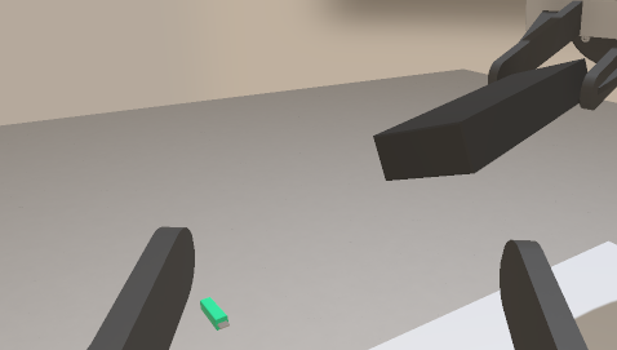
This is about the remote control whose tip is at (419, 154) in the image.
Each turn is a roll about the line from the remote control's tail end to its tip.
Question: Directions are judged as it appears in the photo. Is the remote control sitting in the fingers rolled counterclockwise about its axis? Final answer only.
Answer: Yes
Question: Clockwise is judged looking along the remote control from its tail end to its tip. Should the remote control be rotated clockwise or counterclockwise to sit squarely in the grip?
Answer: Counterclockwise
